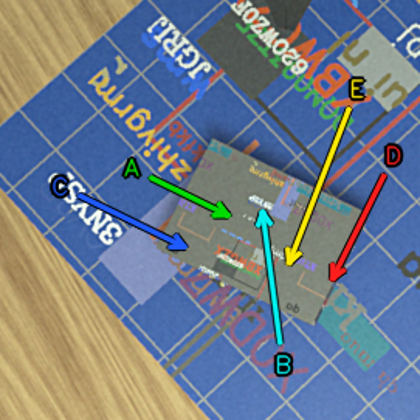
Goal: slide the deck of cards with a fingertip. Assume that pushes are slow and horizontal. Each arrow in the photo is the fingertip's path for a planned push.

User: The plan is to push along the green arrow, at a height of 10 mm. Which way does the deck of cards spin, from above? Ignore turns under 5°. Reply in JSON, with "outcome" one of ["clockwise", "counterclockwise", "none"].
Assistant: {"outcome": "none"}
